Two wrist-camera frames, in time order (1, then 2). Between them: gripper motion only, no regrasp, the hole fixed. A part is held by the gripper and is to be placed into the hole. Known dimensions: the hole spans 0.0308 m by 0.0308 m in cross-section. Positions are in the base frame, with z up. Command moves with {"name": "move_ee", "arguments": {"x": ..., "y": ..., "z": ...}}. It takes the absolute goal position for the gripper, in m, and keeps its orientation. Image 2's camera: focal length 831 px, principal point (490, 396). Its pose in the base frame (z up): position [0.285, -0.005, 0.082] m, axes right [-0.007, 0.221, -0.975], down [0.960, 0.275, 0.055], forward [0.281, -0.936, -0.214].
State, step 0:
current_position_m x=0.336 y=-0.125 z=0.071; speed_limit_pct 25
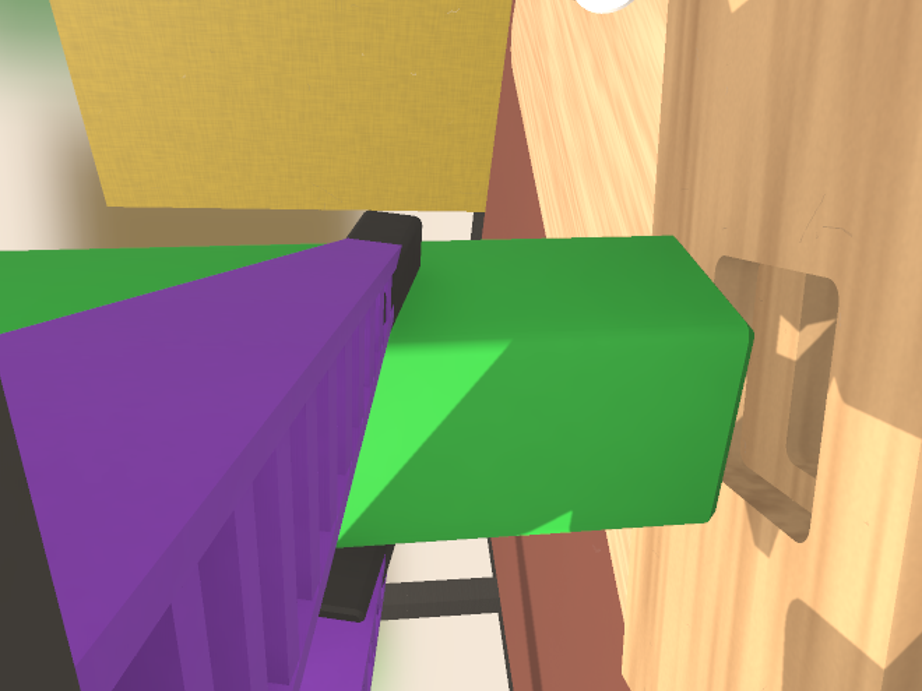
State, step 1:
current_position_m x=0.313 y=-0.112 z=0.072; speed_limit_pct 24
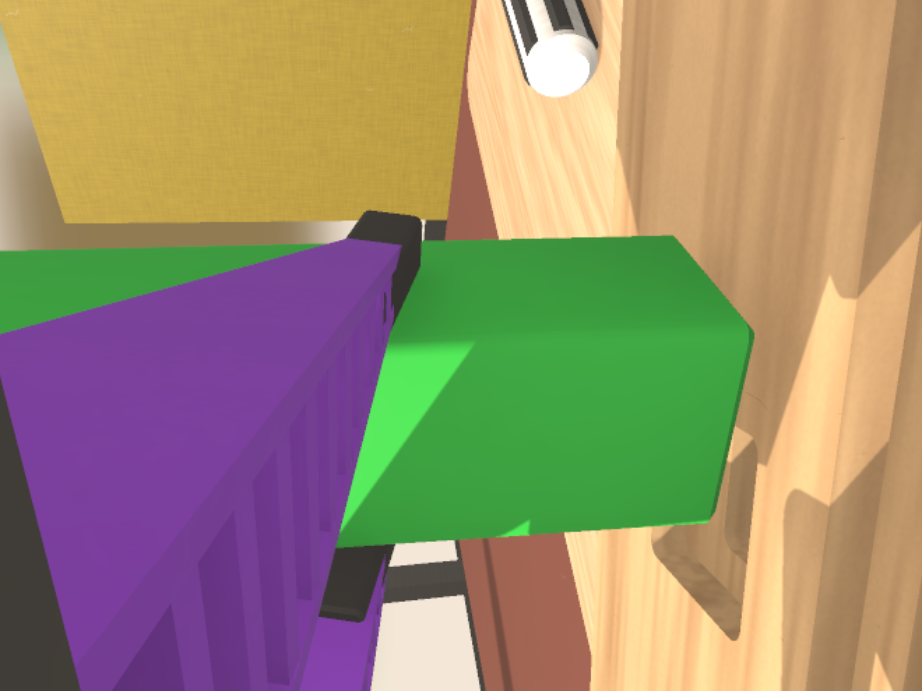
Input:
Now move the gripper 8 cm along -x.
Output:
{"name": "move_ee", "arguments": {"x": 0.233, "y": -0.112, "z": 0.072}}
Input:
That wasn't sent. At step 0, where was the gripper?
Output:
x=0.336 y=-0.125 z=0.071
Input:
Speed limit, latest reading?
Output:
24%
